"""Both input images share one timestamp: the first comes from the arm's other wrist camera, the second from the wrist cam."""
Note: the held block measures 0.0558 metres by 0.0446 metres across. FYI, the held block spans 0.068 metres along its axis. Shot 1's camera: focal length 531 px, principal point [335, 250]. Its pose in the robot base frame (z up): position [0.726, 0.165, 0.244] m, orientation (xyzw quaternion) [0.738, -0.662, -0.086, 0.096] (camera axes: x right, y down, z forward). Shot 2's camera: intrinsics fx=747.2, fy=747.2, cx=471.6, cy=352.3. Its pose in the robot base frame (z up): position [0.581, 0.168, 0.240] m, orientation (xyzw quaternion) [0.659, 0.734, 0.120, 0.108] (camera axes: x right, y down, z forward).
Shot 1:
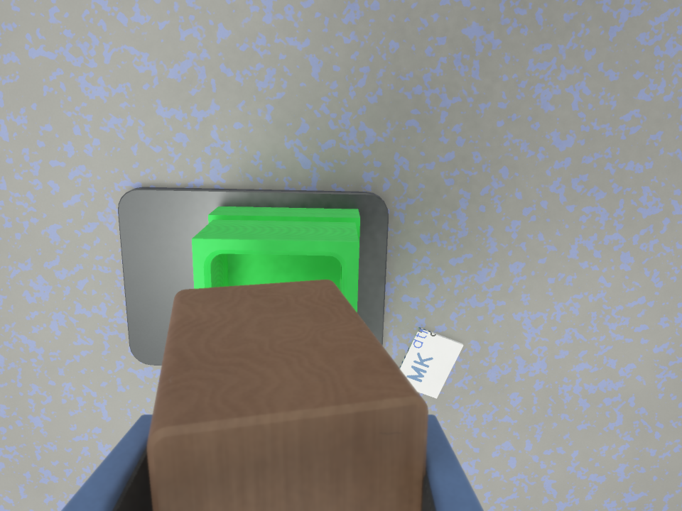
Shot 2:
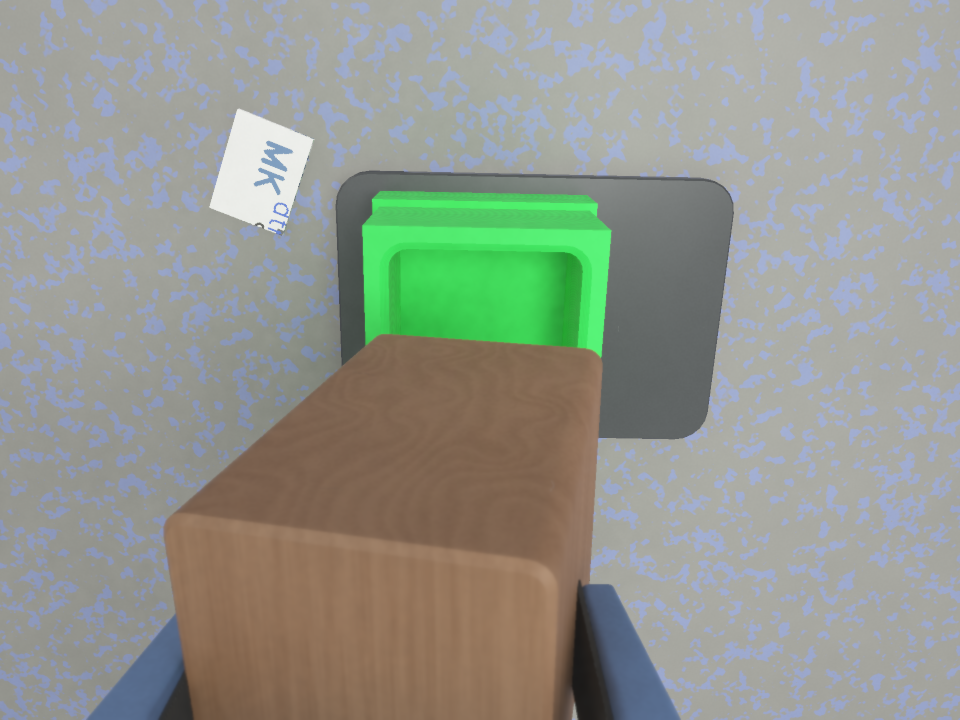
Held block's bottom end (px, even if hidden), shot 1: [260, 375]
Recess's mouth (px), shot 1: [276, 332]
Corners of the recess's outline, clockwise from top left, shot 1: [208, 254], [342, 257], [338, 404], [214, 402]
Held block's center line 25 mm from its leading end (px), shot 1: [270, 422]
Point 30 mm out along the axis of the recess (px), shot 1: [266, 370]
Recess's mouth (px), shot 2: [483, 367]
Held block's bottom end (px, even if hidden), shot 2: [483, 471]
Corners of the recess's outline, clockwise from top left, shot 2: [387, 250], [585, 254], [570, 473], [390, 469]
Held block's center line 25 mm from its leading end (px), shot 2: [451, 540]
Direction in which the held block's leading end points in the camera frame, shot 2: [0.23, -0.32, 0.92]
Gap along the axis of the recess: 44.7 mm
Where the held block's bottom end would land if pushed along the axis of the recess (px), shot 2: [481, 389]
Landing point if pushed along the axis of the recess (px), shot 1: [277, 317]

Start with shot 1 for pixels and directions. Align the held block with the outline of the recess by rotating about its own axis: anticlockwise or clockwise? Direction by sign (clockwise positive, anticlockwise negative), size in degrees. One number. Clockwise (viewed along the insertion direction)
+1.2

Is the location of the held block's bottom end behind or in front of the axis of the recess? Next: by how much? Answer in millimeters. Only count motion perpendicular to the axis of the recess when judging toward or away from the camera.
In front, 6.1 mm

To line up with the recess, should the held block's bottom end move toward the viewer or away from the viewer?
Away

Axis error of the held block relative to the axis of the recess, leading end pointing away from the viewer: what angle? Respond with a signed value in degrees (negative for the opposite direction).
+4.3

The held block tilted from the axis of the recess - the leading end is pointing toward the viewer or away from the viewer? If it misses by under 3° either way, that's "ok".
Away

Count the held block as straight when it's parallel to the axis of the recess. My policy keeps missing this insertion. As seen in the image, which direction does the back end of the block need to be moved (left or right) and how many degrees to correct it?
Left, 12.4 degrees

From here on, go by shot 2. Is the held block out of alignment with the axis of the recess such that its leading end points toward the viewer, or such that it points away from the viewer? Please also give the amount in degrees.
Toward, 0.2°

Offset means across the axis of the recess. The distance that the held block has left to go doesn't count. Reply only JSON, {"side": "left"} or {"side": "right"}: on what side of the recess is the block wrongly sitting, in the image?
{"side": "left"}

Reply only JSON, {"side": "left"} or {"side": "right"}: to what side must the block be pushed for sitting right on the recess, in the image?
{"side": "right"}
